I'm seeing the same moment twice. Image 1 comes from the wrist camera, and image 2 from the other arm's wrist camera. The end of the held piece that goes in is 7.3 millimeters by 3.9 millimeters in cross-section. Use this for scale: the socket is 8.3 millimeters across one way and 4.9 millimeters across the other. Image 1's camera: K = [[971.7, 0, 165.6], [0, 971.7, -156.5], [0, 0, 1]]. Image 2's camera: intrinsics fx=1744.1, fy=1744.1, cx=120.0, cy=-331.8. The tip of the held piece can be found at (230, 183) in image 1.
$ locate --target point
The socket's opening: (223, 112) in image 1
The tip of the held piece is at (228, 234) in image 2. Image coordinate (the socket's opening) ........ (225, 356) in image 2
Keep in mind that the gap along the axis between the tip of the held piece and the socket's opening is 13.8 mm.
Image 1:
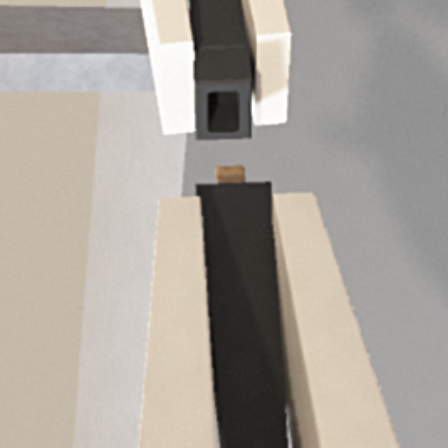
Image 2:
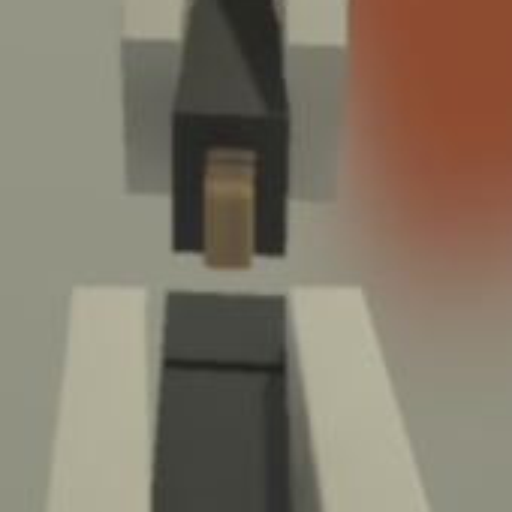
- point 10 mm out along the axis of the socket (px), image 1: (228, 163)
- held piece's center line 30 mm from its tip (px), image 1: (249, 395)
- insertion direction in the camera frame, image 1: [-0.01, -0.48, 0.88]
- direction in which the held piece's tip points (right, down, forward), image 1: [-0.01, -0.48, 0.88]
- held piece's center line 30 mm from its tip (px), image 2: (234, 32)
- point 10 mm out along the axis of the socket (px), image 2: (227, 265)
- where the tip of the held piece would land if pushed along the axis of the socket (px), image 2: (225, 356)
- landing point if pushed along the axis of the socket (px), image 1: (223, 112)

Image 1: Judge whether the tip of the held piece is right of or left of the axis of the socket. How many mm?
0 mm

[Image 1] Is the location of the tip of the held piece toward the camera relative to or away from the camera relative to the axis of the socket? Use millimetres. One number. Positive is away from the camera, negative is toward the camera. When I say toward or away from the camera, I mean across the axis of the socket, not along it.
0
